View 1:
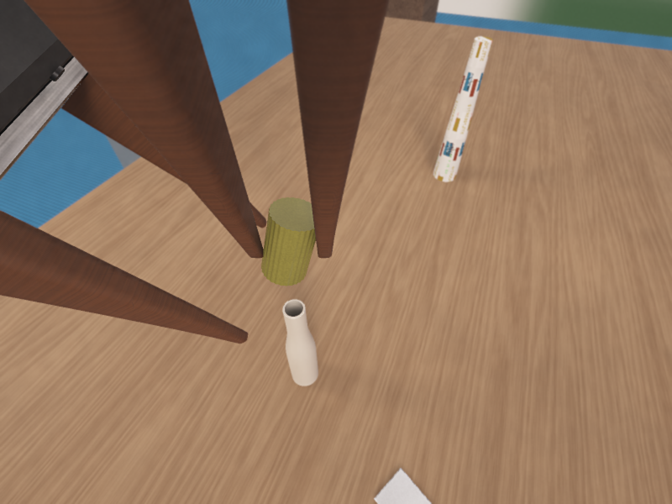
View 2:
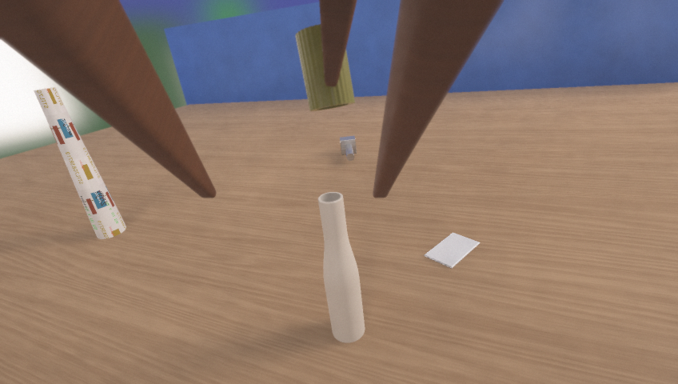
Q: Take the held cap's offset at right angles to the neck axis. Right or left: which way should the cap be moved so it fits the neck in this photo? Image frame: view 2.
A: left
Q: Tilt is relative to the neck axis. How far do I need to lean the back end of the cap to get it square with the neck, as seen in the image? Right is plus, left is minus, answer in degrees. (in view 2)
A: 3°
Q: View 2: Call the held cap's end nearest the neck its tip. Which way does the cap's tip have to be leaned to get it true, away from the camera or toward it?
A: Away
